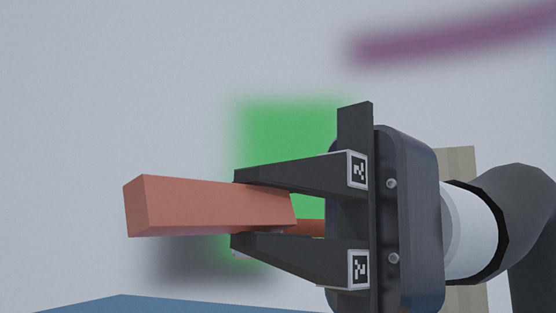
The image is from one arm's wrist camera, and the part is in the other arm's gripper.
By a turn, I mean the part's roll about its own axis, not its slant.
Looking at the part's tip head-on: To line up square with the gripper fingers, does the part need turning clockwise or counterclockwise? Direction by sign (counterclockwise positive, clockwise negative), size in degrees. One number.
-17
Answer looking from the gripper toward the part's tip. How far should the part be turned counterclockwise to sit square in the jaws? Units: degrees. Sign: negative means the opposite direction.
17
